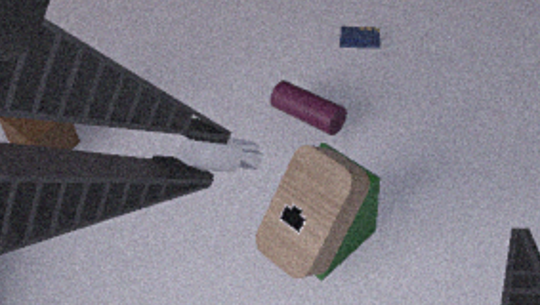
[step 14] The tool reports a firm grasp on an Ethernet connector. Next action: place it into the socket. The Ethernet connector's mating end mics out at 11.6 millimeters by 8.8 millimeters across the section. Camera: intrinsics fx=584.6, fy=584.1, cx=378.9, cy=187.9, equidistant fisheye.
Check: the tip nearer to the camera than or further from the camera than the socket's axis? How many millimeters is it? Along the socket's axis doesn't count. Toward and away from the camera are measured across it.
2.5 mm nearer

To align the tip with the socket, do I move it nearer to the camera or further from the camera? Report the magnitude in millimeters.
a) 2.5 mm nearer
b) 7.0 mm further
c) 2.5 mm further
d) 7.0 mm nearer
c

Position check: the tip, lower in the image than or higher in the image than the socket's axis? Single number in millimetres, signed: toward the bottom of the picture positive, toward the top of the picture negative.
-26.0

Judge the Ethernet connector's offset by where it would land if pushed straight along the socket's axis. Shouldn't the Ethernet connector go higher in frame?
No

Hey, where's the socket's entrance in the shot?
[292, 219]

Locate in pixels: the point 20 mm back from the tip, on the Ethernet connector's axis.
[217, 152]

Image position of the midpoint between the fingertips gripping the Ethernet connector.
[207, 151]

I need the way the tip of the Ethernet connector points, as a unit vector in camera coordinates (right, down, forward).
[0.44, 0.02, 0.90]

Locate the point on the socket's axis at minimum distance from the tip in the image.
[243, 220]

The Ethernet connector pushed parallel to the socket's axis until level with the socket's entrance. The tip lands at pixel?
[299, 161]
